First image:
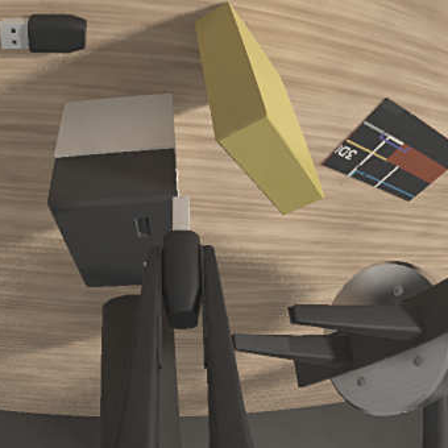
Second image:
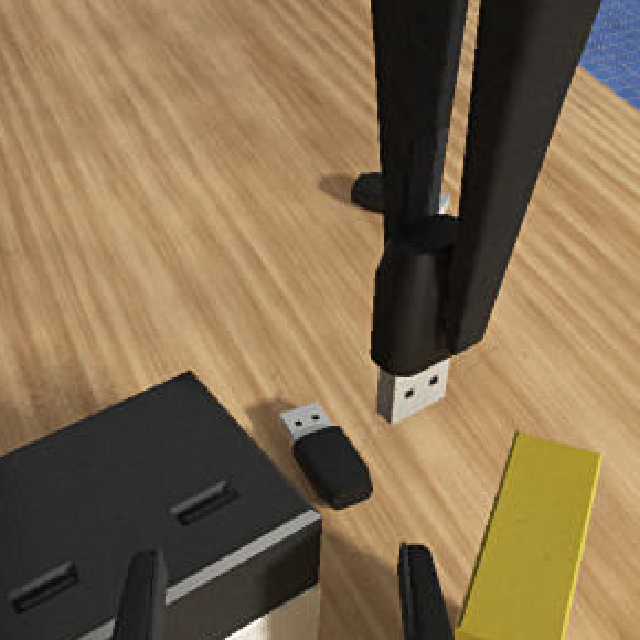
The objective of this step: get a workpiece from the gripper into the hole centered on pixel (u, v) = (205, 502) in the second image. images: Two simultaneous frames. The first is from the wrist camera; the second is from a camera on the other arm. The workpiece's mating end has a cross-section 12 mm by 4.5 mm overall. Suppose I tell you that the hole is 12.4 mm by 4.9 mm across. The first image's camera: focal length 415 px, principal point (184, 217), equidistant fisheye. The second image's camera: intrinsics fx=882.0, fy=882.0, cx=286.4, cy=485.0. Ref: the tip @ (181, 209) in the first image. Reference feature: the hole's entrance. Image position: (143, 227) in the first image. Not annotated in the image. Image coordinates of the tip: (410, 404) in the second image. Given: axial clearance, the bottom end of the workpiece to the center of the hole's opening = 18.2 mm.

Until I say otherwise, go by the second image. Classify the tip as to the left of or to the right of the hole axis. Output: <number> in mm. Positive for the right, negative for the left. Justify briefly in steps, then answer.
Tip at (410, 404), hole at (205, 502)
Gap along the axis ≈ 18.2 mm
Pushed straight in, it lands at (398, 471)
Its miss has a component of 191.7 px to the right
Scale that way ≈ 5.37 px/mm
Offset = 191.7 / 5.37 = 35.7 mm
Final answer: 35.7

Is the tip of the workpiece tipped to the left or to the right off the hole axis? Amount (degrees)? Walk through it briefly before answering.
Tip at (410, 404)
30 mm back along its center line: (426, 256)
If it were straight, that would be at (434, 261)
The difference has a component of 6.8 px to the left
At about 6.83 px/mm, that's 6.8 / 6.83 = 1.0 mm
Its rear end leans asin(1.0 / 30) = 2° that way, so its tip points to the right
Final answer: 2° right

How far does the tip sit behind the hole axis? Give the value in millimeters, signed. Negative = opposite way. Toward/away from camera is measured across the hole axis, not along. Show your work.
The second image: tip at (410, 404), hole at (205, 502)
The first image: tip at (181, 209), hole at (143, 227)
Let g be the gap along the axis, d the offset away from the second image's camera, and s the offset to the right in the second image
s ≈ 35.7 mm
In the second image it looks 13.3 mm out along the axis: 0.62 g + 0.78 d - 0.14 s = 13.3
In the first image it looks -5.1 mm out along the axis: 0.82 g - 0.3 d - 0.49 s = -5.1
Solving: g = 18.4 mm, d = 8.9 mm
Final answer: 8.9

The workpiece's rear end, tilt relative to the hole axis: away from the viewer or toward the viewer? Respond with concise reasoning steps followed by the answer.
If it were straight, the workpiece would be seen about 45° from end-on
It's seen about 47° from end-on
Its rear end leans 47 - 45 = 2° away from the viewer, so its tip points toward the viewer
Final answer: away

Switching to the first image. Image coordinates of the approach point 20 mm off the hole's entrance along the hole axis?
(143, 274)

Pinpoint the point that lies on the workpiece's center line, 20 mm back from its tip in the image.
(182, 271)

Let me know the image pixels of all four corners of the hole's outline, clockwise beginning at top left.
(134, 218), (148, 217), (151, 236), (138, 237)

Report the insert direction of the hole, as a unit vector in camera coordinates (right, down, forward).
[-0.06, -0.81, 0.59]

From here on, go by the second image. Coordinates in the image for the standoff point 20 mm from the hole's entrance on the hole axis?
(198, 428)

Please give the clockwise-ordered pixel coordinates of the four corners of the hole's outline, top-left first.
(169, 509), (226, 479), (241, 496), (183, 527)

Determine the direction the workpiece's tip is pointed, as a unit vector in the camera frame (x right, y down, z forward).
[0.02, 0.66, 0.75]

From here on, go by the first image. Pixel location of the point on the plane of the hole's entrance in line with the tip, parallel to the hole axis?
(178, 162)

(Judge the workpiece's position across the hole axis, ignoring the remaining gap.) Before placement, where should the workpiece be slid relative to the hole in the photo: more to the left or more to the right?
It should be slid more to the left.

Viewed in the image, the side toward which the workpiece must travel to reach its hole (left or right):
Left
